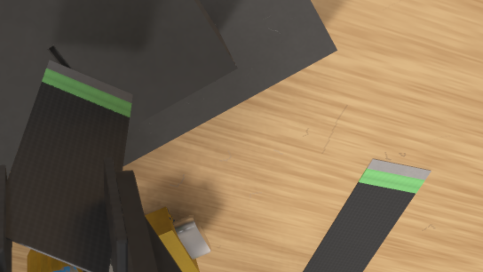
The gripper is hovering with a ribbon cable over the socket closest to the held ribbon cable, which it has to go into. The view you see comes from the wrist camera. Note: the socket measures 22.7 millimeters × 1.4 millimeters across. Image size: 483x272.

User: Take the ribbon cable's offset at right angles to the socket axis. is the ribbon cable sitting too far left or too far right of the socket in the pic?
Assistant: too far right
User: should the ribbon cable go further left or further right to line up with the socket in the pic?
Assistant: further left
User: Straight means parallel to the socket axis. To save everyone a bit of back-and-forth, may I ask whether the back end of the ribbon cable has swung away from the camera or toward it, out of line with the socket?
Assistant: Toward
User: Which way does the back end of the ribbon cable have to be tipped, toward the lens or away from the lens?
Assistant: Away from the lens
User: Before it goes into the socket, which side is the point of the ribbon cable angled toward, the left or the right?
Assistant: It's angled toward the right.
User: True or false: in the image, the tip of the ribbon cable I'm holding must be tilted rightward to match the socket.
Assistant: False
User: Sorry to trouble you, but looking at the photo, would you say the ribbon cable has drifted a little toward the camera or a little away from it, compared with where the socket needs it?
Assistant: toward
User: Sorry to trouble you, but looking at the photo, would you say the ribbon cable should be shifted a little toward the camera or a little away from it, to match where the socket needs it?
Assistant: away
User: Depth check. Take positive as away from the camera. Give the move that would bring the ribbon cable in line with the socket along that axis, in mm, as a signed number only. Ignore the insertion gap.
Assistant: +3.3
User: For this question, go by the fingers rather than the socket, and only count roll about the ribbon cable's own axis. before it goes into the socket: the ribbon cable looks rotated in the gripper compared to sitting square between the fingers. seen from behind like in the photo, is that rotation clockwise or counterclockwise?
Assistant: clockwise
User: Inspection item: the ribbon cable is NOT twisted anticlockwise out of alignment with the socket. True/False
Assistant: False
